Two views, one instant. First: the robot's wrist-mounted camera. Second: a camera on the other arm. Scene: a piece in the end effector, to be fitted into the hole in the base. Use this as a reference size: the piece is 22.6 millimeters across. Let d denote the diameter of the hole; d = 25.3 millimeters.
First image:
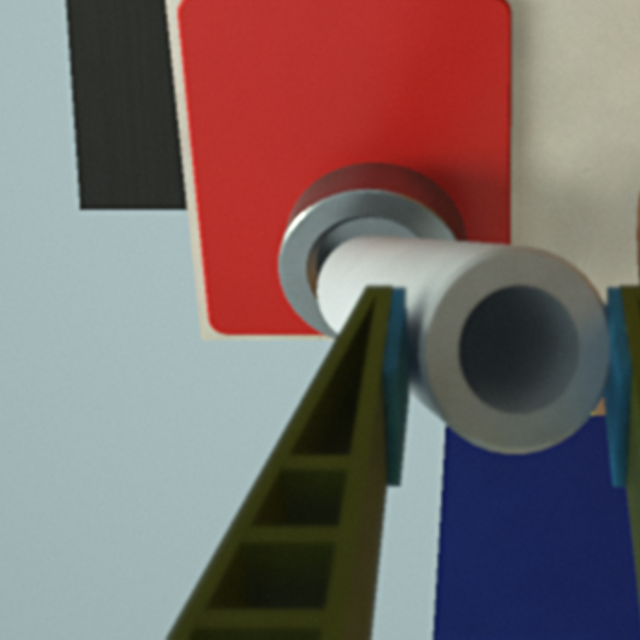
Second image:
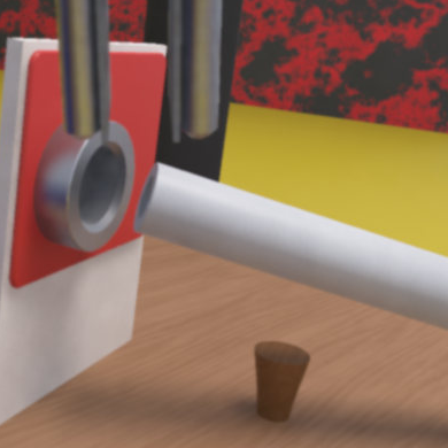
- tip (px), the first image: (371, 289)
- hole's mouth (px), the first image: (371, 271)
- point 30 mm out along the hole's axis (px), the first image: (357, 358)
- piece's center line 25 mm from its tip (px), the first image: (386, 295)
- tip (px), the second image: (145, 197)
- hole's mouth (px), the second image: (103, 187)
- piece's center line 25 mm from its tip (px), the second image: (220, 221)
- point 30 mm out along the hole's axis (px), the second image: (190, 207)
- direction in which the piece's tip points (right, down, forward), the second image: [-0.94, -0.31, -0.12]
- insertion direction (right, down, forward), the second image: [-0.87, -0.18, 0.45]
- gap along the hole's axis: 13 mm
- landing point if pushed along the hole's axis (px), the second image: (110, 188)
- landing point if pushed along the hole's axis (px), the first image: (376, 254)

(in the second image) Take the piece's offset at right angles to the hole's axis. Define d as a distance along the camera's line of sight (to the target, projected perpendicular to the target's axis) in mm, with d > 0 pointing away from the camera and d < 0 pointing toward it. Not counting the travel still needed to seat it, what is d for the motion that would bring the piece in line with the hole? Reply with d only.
-5

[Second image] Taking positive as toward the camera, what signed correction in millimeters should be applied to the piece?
+5 mm

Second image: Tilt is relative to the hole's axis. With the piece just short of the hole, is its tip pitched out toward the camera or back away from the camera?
Out toward the camera

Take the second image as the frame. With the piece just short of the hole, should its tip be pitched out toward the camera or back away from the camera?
Back away from the camera

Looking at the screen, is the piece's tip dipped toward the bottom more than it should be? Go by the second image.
No

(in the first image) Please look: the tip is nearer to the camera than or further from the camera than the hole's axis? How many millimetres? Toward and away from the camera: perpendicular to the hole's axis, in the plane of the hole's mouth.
5 mm nearer

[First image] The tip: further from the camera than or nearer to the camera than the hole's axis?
nearer

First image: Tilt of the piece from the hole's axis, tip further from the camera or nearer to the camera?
further

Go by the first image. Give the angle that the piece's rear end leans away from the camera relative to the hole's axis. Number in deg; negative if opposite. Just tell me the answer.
-34
